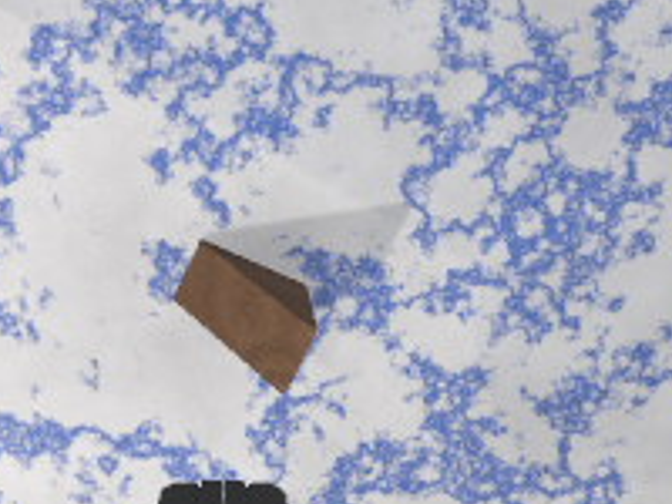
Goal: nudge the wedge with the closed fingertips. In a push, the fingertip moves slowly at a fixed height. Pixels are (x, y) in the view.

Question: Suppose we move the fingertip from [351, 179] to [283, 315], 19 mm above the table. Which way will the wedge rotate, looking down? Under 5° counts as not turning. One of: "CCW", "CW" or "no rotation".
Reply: CW
